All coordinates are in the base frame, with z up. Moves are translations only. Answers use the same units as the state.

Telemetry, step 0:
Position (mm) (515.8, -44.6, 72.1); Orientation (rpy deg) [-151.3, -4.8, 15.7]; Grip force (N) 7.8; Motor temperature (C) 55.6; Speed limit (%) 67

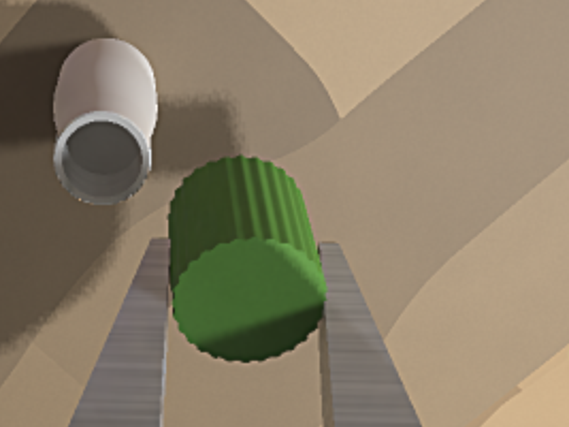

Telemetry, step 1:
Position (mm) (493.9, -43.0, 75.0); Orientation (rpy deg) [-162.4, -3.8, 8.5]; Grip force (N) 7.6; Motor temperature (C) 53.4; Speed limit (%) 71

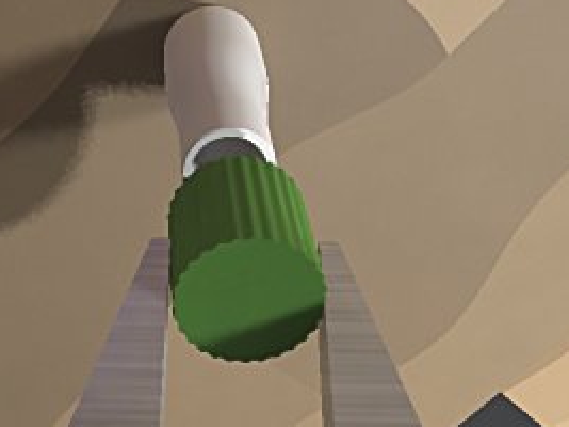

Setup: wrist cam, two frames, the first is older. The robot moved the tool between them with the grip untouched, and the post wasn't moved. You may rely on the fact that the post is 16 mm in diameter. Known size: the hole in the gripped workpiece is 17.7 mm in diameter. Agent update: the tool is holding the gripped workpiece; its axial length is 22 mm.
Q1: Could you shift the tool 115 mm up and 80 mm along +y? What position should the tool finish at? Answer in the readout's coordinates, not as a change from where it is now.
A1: (493.9, 37.0, 190.0)
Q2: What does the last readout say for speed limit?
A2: 71%
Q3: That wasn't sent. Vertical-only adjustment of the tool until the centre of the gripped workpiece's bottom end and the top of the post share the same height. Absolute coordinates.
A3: (493.9, -43.0, 60.0)
